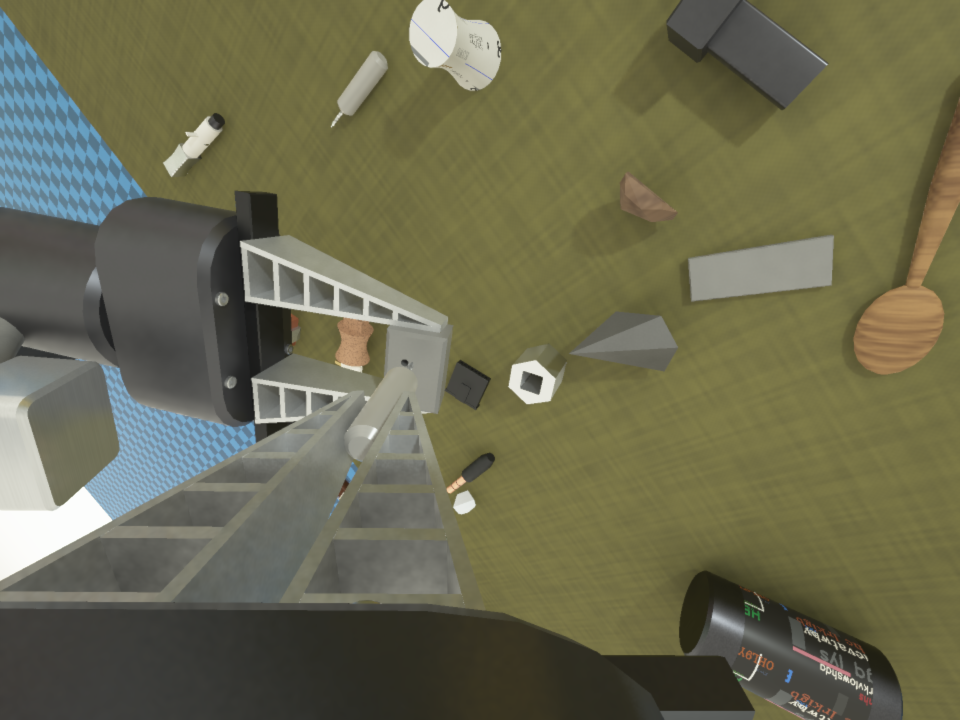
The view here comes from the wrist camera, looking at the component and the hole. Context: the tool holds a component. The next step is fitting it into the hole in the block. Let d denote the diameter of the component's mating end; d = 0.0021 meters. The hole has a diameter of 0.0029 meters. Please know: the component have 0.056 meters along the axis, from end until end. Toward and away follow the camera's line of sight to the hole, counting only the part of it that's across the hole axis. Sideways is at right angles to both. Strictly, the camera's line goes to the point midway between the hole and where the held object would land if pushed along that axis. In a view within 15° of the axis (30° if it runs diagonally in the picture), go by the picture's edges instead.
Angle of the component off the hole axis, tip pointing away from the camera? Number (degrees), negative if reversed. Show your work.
If it were straight, the component would be seen about 27° from end-on
It's seen about 26° from end-on
Its rear end leans 27 - 26 = 1° nearer to the camera, so its tip points further from the camera
=> 1
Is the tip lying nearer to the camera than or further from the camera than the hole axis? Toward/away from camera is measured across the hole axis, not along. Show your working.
Tip at (412, 362), hole at (404, 362)
Gap along the axis ≈ 0.3 mm
Pushed straight in, it lands at (412, 362)
Its miss has a component of 4.7 px nearer to the camera
Scale that way ≈ 2.4 px/mm
Offset = 4.7 / 2.4 = 2.0 mm
=> Nearer
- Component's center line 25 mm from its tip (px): (395, 392)
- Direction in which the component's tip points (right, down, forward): [0.06, -0.37, 0.93]
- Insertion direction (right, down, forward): [0.07, -0.38, 0.92]
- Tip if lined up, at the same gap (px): (404, 363)
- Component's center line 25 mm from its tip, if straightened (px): (394, 393)
